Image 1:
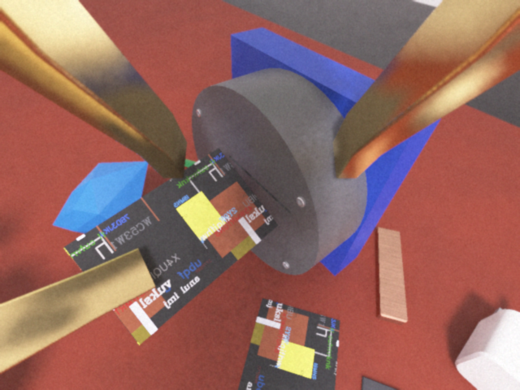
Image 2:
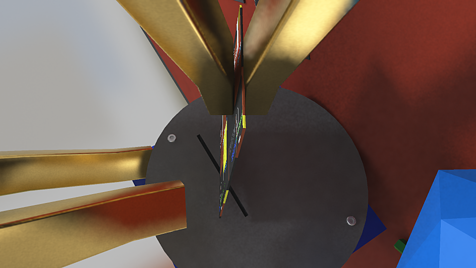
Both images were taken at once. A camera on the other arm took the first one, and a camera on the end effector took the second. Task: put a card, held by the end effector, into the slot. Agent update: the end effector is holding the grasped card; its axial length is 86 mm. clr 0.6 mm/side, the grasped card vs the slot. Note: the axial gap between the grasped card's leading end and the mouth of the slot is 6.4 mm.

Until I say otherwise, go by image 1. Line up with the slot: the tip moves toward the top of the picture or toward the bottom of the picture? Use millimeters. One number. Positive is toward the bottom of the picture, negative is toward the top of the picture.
0
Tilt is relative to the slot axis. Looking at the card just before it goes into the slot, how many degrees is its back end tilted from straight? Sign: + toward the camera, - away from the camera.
-4°
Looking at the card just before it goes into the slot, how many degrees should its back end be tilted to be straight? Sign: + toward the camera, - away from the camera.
+4°
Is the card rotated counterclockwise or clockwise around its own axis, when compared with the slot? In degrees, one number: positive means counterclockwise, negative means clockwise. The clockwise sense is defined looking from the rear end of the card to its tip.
-31
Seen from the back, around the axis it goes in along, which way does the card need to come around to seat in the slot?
Counterclockwise
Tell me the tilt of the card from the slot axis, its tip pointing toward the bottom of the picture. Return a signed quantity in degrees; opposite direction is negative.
-8
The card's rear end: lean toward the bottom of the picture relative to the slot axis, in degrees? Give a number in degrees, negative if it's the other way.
8
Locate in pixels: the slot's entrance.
(257, 182)
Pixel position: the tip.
(248, 186)
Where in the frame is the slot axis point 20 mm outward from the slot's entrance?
(227, 197)
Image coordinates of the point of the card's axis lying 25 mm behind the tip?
(212, 213)
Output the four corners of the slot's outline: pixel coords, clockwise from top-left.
(229, 155), (290, 211), (289, 213), (229, 157)
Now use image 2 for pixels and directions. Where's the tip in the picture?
(220, 169)
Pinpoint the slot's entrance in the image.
(221, 173)
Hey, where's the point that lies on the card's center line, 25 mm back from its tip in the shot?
(224, 148)
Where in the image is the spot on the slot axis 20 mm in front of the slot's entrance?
(221, 161)
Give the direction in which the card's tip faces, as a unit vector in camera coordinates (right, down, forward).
[-0.13, 0.52, 0.85]
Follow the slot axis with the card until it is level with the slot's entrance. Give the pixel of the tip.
(220, 173)
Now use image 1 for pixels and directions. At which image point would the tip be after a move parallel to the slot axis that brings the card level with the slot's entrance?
(257, 181)
